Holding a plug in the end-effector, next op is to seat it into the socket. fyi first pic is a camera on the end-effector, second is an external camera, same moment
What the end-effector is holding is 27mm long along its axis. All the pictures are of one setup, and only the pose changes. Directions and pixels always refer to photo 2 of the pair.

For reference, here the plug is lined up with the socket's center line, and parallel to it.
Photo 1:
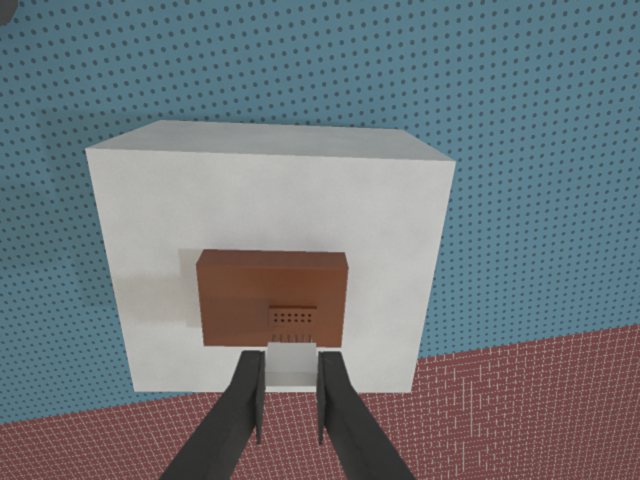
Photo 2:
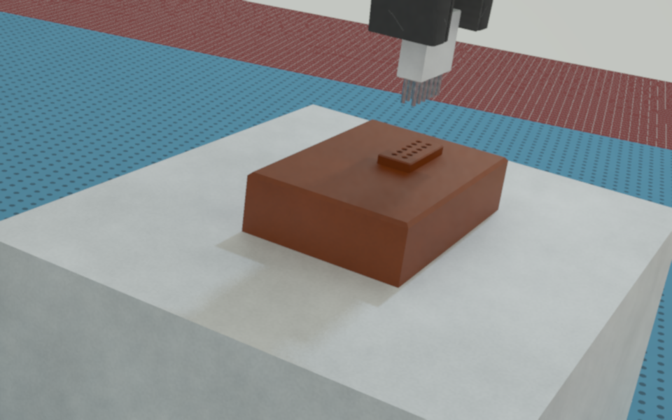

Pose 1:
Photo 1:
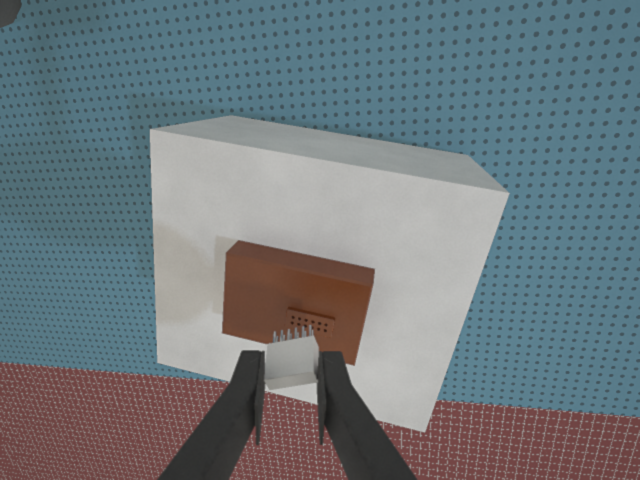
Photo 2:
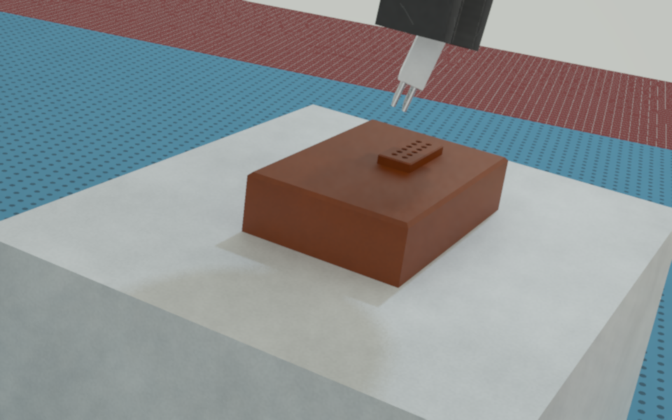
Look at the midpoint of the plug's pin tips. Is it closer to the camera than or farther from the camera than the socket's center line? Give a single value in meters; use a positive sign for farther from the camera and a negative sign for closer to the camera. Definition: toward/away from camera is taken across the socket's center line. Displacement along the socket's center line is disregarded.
-0.003
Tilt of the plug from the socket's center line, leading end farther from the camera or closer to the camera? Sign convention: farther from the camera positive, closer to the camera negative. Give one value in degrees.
-7
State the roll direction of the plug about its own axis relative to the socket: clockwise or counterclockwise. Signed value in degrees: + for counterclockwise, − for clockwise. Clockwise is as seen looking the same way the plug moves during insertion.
22
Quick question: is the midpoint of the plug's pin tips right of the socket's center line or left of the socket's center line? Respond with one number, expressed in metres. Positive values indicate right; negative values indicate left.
-0.006
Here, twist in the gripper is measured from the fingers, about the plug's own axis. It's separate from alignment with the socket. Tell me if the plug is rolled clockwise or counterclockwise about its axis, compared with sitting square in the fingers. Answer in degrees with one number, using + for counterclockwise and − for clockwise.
18
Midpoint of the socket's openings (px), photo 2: [411, 149]

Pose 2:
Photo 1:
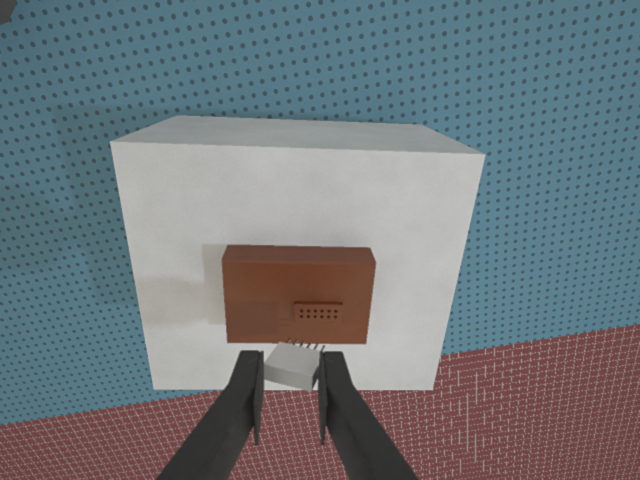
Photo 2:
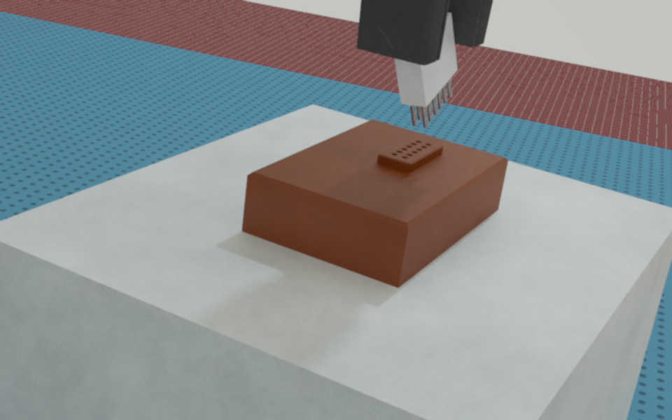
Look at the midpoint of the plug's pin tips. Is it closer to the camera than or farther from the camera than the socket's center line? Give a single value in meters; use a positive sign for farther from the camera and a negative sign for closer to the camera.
-0.008
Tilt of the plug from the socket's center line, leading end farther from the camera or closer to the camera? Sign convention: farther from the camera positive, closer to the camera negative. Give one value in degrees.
15
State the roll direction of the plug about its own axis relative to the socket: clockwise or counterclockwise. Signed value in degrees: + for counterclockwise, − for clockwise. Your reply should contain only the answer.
0
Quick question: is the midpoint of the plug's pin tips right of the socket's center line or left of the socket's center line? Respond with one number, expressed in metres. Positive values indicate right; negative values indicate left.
0.004
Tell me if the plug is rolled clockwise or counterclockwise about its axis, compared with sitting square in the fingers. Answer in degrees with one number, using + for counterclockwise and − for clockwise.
-1
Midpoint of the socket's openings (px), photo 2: [411, 149]

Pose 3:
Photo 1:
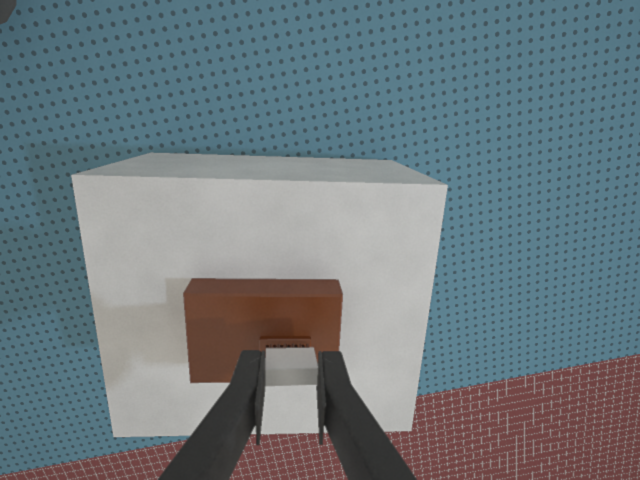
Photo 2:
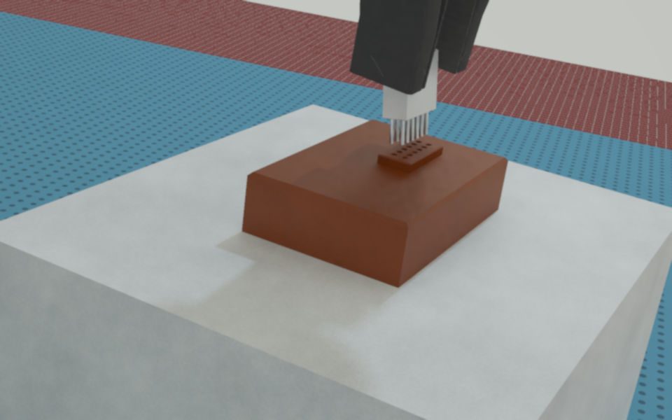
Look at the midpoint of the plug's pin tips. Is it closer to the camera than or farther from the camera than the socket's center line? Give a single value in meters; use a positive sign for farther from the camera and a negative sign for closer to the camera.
0.003
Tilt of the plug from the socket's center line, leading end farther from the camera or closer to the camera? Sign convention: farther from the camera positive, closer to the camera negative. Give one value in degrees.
-5
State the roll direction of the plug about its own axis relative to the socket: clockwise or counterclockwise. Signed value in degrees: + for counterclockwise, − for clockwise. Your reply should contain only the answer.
0
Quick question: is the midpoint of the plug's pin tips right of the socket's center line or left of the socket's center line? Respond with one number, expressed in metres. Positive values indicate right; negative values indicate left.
-0.001
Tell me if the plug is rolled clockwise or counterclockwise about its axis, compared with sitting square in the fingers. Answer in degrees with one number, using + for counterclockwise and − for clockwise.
0
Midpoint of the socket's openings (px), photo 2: [411, 149]

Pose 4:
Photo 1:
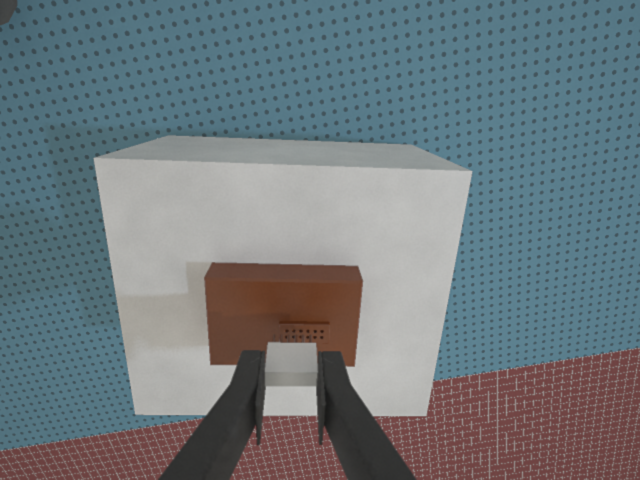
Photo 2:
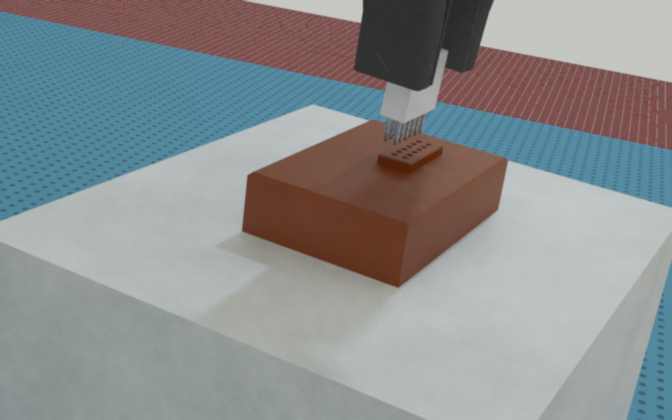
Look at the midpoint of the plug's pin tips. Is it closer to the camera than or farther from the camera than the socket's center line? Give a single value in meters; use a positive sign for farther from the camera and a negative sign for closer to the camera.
-0.005
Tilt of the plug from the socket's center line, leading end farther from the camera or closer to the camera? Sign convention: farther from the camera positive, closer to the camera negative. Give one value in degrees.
1
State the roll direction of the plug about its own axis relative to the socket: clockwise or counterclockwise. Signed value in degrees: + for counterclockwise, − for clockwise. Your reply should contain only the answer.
0
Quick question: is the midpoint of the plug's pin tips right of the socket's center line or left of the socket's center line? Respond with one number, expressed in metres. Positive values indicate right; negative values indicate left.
-0.003
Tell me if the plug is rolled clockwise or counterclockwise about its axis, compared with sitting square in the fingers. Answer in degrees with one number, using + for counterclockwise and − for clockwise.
0
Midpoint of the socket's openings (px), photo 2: [411, 149]

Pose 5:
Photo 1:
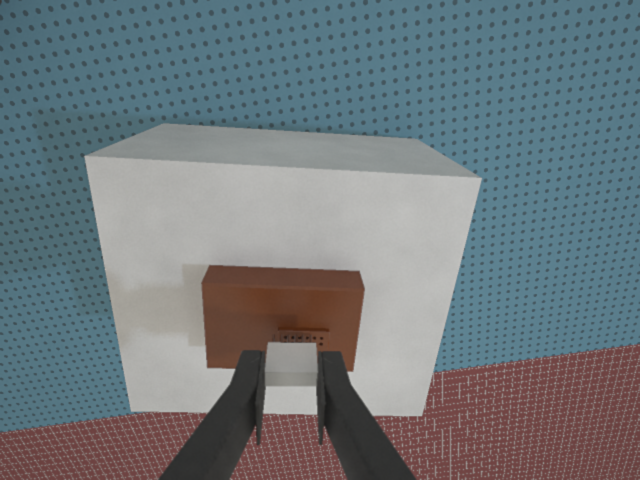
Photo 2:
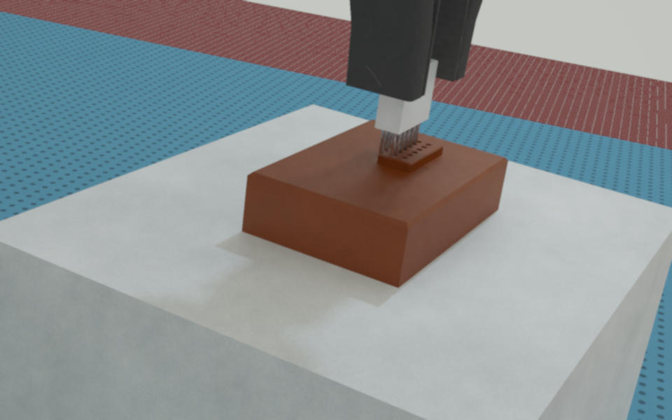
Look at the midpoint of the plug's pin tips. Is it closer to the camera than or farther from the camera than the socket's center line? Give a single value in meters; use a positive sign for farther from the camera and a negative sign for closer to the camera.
-0.004
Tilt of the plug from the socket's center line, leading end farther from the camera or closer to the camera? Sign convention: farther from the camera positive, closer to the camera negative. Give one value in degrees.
0
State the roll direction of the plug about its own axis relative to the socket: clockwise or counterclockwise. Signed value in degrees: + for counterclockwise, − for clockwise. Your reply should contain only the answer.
1
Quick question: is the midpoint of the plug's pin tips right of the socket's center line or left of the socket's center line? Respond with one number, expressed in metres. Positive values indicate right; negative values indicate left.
-0.004
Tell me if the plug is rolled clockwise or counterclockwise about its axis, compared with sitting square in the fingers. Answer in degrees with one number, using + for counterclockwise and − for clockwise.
0
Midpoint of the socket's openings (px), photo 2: [411, 149]
